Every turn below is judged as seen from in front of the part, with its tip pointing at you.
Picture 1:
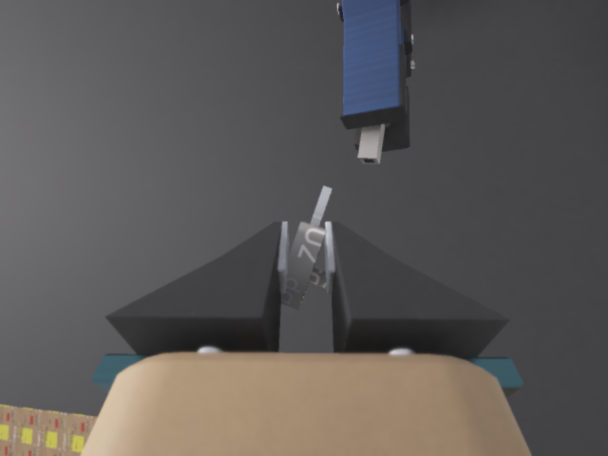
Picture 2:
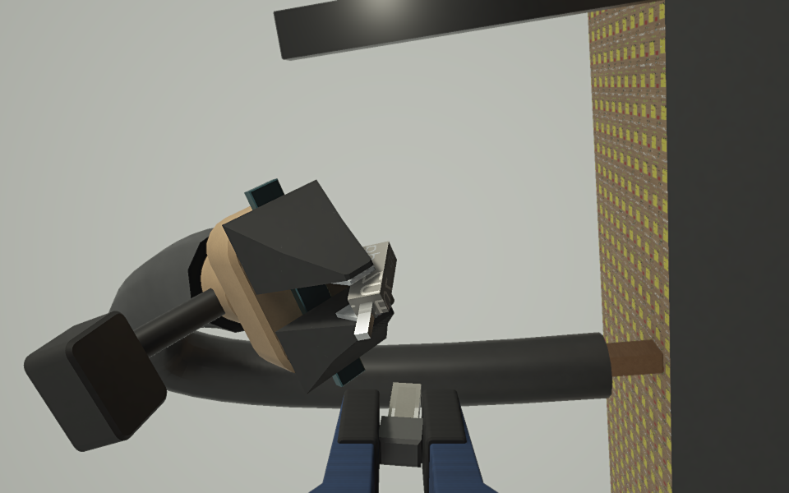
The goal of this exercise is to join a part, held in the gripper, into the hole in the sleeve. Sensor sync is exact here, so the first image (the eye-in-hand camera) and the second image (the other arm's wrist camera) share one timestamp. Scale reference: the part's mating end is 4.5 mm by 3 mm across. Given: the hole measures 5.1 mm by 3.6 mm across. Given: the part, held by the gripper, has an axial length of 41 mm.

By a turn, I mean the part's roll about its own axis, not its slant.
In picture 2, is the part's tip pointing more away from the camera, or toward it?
toward
